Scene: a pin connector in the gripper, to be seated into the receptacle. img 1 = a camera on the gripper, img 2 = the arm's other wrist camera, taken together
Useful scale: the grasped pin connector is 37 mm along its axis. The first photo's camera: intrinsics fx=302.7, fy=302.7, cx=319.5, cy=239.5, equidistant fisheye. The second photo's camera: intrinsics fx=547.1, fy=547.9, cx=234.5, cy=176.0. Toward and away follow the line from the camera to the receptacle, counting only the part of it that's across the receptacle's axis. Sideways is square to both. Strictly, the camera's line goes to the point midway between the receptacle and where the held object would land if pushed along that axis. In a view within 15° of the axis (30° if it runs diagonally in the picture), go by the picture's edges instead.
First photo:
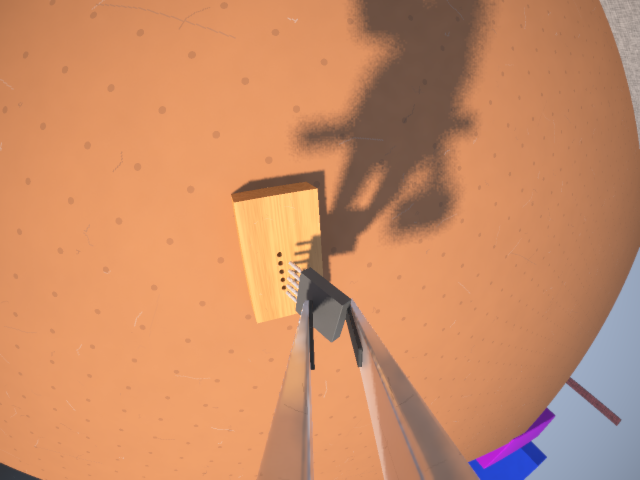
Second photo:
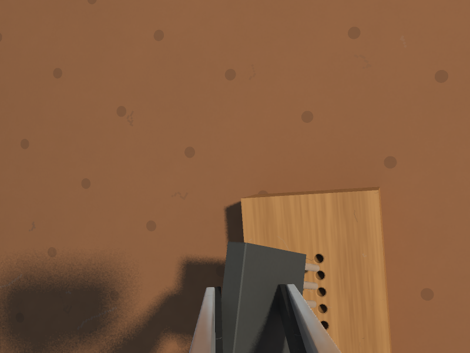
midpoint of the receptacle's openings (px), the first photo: [282, 271]
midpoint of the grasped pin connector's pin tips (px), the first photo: [288, 278]
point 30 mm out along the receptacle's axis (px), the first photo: [298, 302]
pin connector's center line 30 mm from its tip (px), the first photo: [331, 314]
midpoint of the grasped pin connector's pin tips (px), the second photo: [313, 304]
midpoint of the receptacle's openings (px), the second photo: [321, 292]
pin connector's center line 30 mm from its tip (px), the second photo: [247, 299]
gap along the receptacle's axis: 10 mm
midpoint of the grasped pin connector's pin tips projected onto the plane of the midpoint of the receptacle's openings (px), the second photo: [317, 296]
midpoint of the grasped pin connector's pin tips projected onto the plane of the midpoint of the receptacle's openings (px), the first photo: [283, 269]
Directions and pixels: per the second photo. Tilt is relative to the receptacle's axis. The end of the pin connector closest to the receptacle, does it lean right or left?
It leans right.
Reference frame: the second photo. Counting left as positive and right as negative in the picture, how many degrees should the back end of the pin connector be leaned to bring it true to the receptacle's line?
-29°
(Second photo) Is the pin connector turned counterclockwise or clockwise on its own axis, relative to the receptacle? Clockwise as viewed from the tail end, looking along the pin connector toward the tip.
clockwise
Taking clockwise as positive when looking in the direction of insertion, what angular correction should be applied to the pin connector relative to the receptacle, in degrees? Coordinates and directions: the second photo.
-4°
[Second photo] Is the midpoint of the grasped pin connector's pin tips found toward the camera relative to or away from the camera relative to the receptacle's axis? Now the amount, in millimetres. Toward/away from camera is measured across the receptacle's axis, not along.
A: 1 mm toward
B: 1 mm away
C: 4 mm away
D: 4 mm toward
B
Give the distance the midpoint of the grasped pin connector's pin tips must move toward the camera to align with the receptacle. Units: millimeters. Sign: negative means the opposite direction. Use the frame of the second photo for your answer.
1
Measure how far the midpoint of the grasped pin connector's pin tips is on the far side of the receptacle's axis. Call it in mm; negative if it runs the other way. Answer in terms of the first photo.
-1
